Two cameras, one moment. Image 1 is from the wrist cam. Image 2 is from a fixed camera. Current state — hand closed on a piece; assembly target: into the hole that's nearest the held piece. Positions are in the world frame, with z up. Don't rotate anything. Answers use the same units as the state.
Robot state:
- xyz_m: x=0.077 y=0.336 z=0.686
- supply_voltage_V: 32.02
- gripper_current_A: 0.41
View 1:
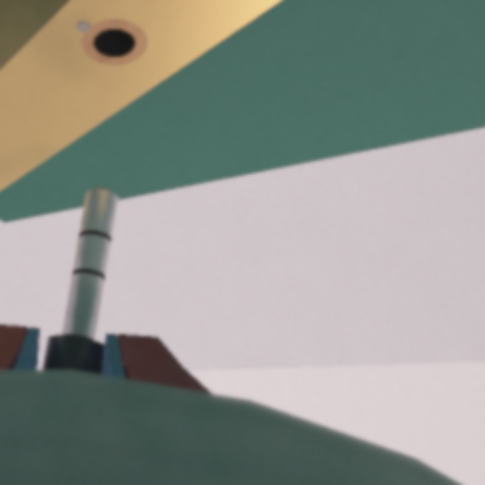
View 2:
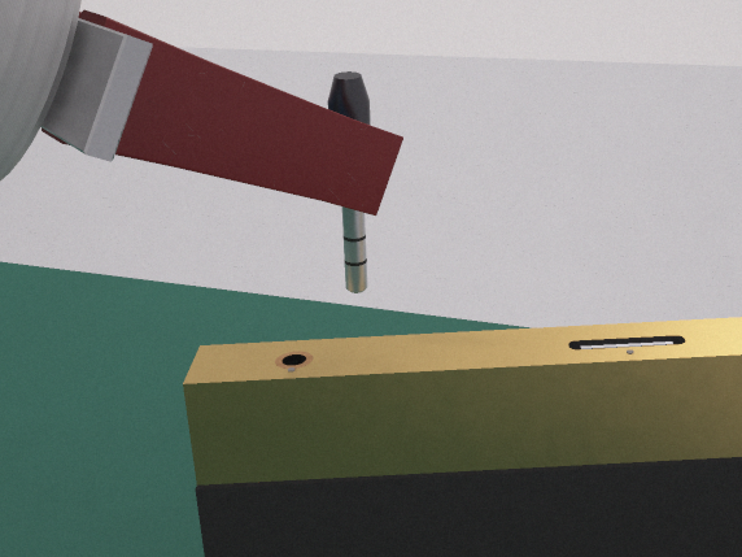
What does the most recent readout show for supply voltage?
32.02 V
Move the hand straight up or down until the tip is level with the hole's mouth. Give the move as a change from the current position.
x=0.000 y=0.000 z=-0.015
